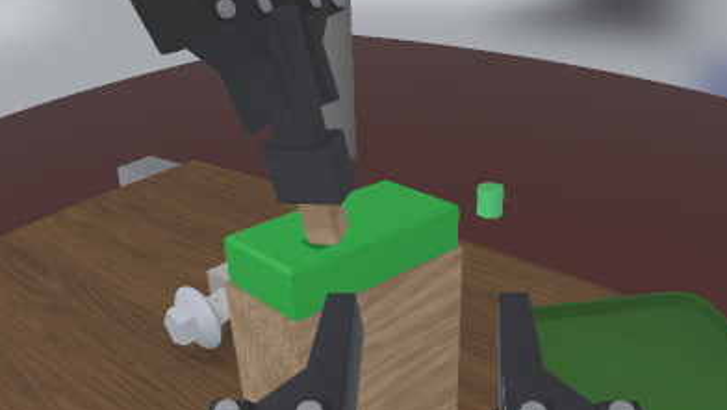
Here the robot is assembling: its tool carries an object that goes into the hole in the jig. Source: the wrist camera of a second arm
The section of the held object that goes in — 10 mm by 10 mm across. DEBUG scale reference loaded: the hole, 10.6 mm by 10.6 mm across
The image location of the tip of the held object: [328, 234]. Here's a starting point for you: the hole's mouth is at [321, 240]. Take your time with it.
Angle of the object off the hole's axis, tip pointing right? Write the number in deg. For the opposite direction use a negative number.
11
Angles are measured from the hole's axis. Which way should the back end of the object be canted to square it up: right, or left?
It should be canted right.
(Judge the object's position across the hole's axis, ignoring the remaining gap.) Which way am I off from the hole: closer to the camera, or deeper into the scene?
Closer to the camera.
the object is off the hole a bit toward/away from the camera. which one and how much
toward, 23.8 mm
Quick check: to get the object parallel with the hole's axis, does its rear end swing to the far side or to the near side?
Far side
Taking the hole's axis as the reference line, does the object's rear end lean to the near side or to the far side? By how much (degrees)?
9 deg to the near side
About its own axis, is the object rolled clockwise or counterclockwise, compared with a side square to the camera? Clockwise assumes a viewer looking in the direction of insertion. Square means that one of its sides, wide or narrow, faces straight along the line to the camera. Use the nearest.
Clockwise
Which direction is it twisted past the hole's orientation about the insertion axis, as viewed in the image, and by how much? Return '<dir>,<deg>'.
counterclockwise,25
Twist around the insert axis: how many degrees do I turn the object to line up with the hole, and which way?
25°, clockwise
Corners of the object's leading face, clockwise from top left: [321, 224], [349, 225], [336, 245], [307, 243]
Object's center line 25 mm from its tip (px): [307, 160]
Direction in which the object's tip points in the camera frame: [0.12, 0.71, 0.70]
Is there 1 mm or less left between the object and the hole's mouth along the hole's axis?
No
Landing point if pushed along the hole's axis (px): [331, 273]
